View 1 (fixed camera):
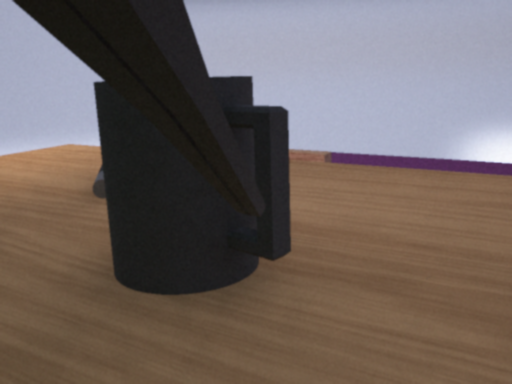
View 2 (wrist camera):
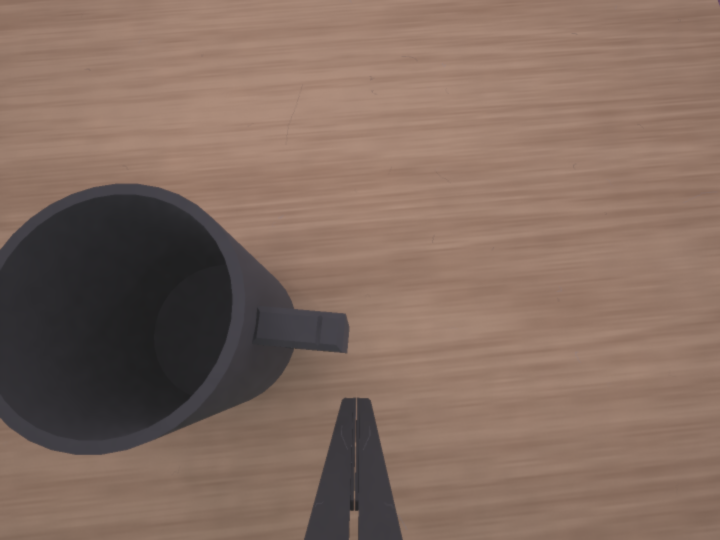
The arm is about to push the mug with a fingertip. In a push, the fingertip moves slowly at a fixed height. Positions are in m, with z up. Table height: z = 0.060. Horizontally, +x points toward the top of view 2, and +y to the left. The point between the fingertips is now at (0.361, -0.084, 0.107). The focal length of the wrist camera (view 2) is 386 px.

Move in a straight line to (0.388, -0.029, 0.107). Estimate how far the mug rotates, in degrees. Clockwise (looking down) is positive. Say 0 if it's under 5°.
0

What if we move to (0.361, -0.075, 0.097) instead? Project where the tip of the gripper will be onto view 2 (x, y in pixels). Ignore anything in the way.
(335, 399)

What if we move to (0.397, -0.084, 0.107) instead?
(356, 310)
